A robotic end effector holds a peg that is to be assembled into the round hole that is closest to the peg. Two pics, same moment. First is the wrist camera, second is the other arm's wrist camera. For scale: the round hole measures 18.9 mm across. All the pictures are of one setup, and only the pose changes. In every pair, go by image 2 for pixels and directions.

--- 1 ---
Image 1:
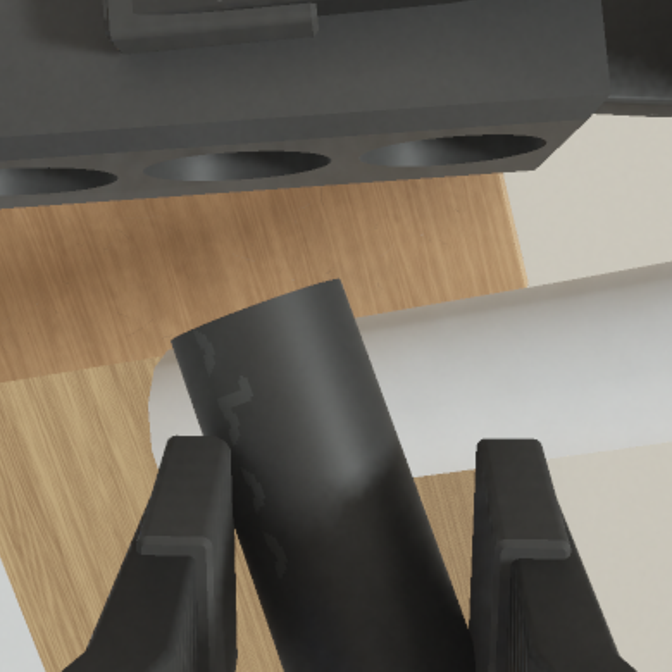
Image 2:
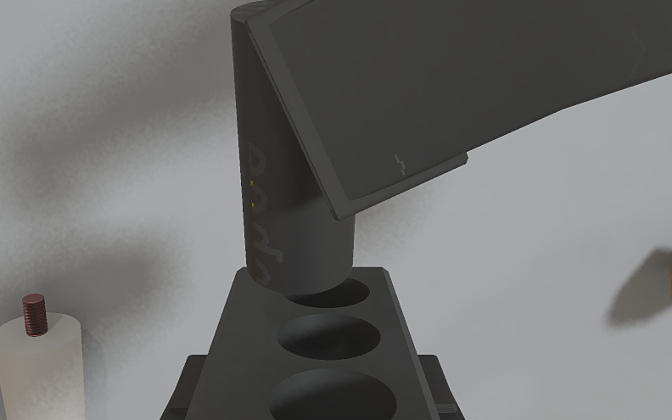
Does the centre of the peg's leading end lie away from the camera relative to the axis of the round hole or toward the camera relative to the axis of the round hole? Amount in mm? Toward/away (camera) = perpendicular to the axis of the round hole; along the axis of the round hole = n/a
0.6 mm toward
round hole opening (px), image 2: (328, 335)
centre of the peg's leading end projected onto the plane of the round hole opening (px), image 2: (300, 336)
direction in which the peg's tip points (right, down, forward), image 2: [-0.01, 0.84, 0.54]

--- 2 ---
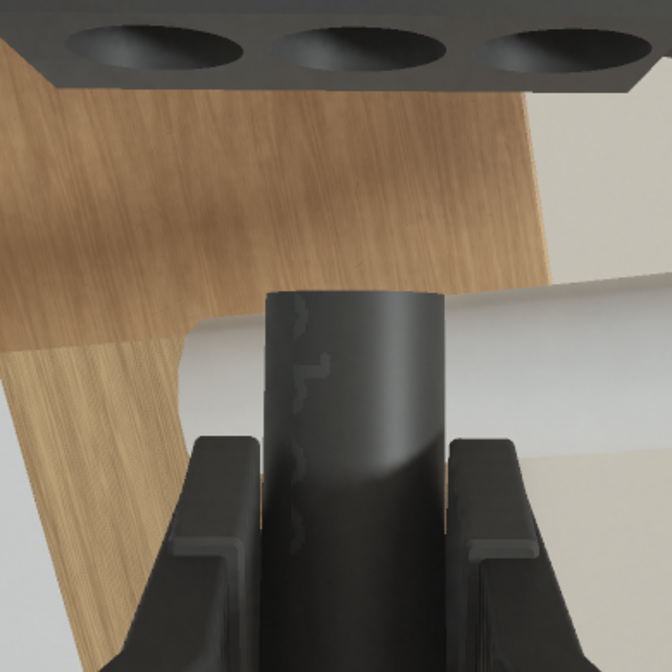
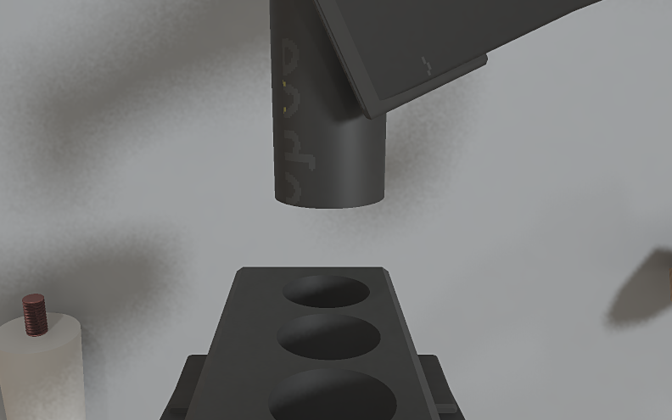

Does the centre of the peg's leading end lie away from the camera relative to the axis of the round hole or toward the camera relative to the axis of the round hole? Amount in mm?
0.0 mm
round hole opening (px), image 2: (328, 335)
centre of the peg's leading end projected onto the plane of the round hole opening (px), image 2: (328, 334)
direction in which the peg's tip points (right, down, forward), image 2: [0.01, 0.96, 0.29]

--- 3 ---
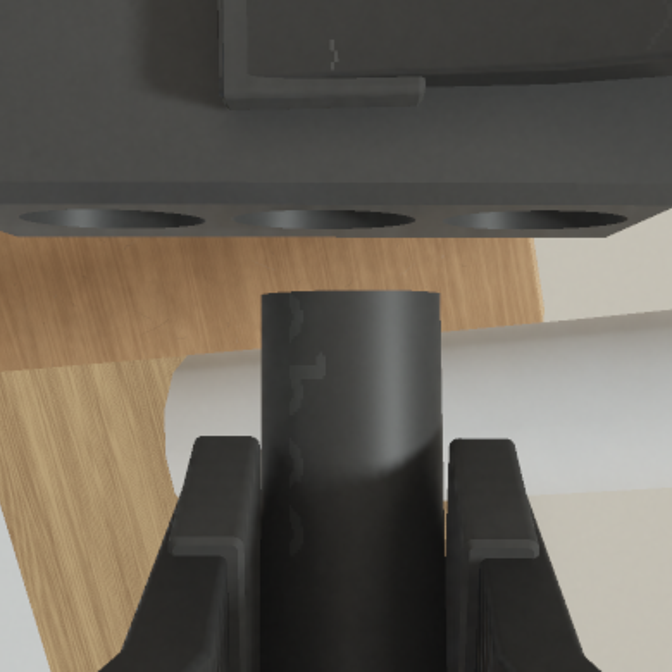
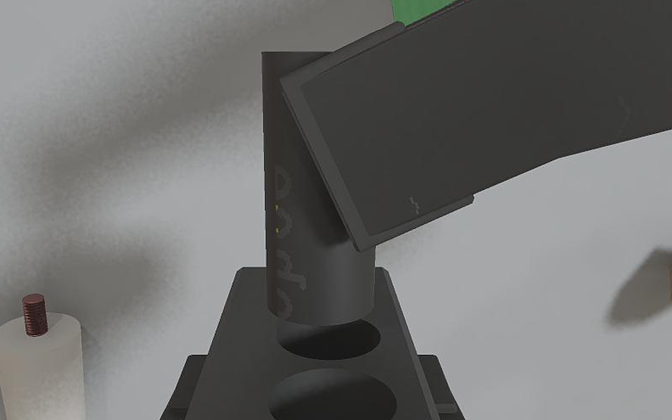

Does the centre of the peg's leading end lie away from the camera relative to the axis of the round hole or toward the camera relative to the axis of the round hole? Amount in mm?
2.8 mm toward
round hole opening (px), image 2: (328, 335)
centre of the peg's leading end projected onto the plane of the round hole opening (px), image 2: (320, 341)
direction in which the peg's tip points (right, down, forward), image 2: [0.00, 0.95, 0.30]

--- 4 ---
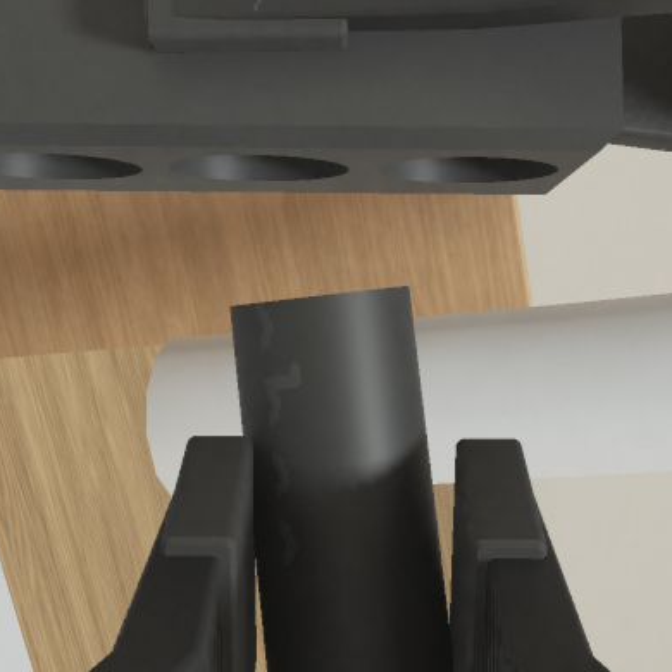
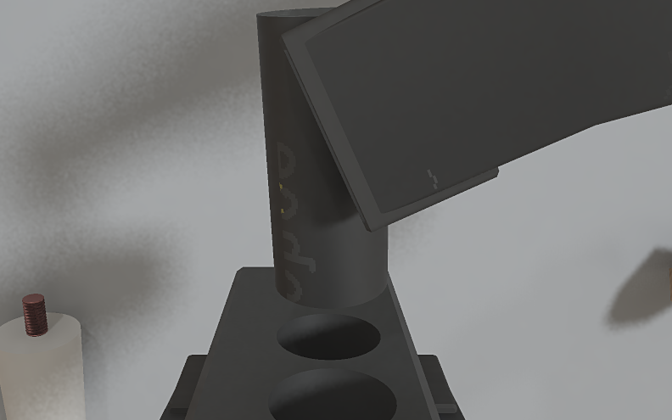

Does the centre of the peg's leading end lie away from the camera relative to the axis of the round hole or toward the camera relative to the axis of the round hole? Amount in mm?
6.5 mm toward
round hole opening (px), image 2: (328, 335)
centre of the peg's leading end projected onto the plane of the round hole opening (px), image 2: (330, 351)
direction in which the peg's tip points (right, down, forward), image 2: [0.04, 0.91, 0.40]
